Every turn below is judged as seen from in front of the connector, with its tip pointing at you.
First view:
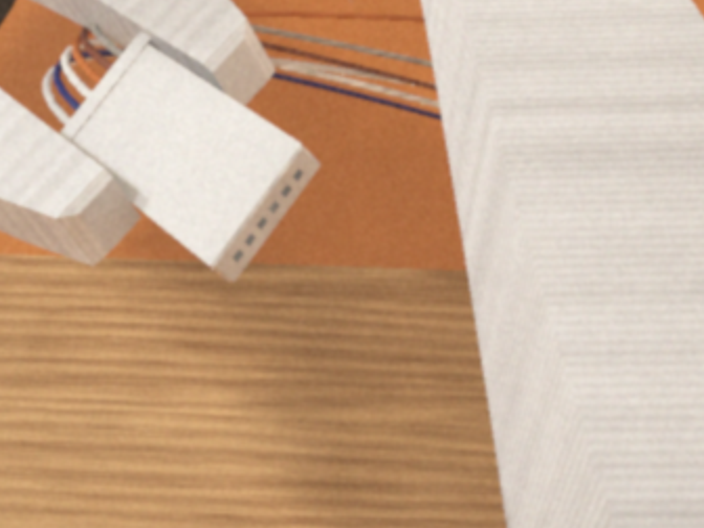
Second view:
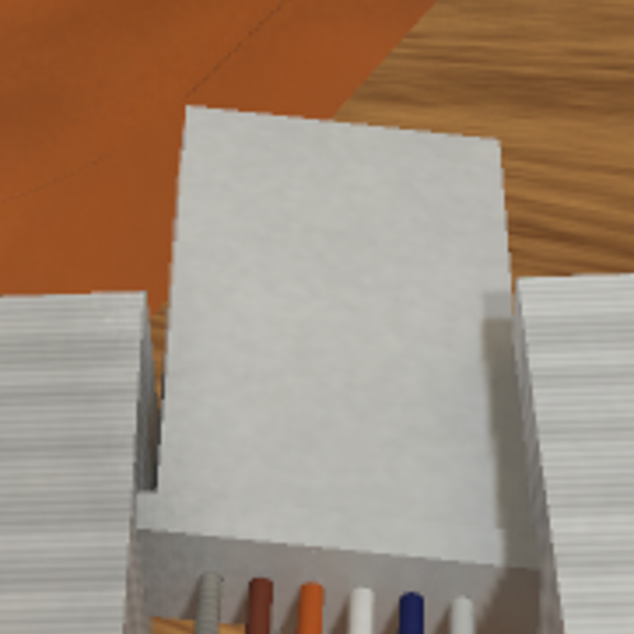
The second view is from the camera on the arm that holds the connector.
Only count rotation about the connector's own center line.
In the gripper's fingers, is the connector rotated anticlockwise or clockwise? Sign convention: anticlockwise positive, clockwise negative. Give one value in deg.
9.5

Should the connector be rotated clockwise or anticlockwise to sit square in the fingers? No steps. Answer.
Clockwise
